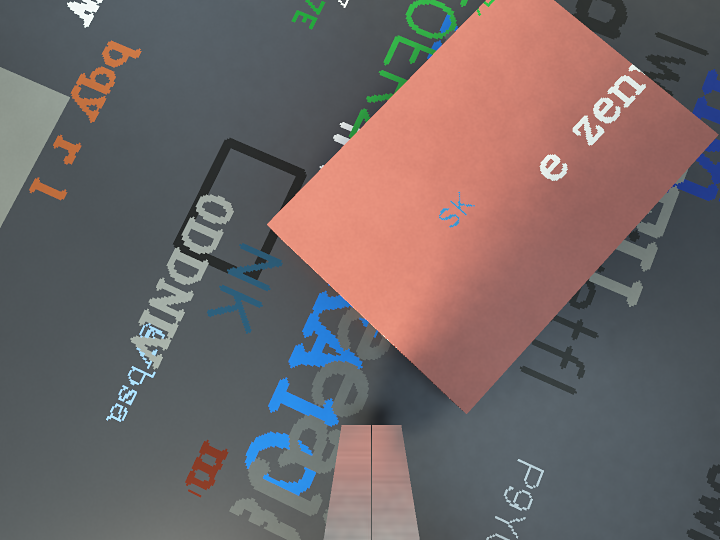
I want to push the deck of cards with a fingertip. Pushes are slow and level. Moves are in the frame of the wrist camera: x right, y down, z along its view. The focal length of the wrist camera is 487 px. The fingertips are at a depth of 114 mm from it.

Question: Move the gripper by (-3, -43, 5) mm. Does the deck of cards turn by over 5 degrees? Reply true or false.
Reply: true

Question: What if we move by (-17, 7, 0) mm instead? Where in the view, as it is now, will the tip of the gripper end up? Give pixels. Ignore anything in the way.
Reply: (296, 476)
